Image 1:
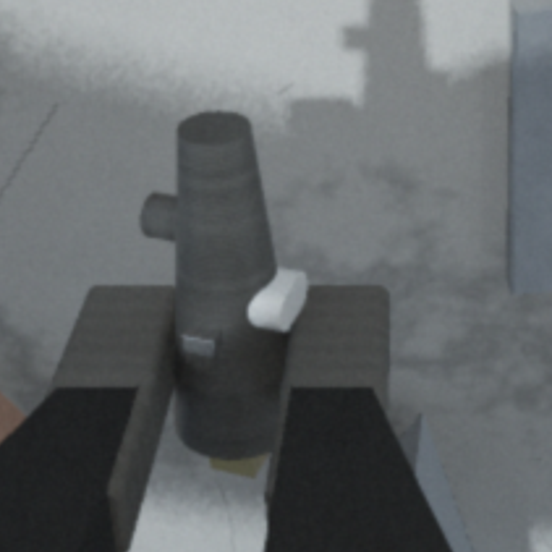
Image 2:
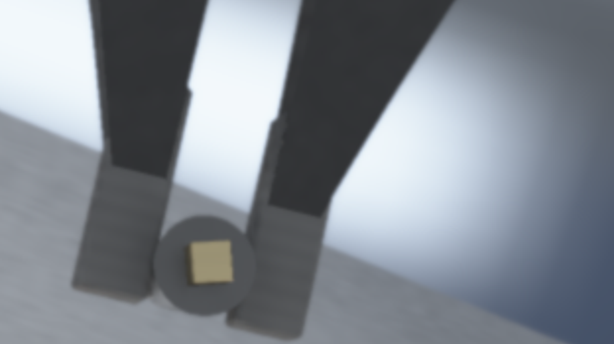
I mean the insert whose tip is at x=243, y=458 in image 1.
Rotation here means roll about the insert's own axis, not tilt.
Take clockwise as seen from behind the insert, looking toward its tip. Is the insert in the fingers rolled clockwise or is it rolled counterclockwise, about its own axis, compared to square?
clockwise
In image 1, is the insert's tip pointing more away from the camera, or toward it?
away
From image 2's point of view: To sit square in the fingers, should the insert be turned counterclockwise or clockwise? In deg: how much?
clockwise, 17 degrees
